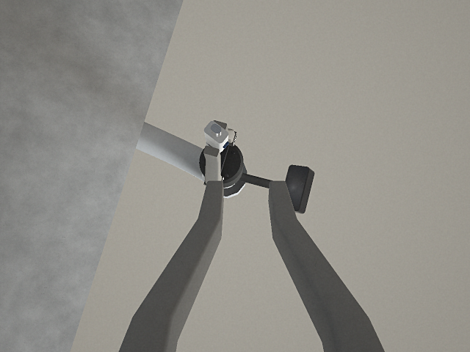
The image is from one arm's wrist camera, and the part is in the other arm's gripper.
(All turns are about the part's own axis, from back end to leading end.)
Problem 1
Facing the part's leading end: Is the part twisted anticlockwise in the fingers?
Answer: No

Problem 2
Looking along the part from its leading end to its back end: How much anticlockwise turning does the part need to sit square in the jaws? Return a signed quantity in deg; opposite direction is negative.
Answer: 21.6
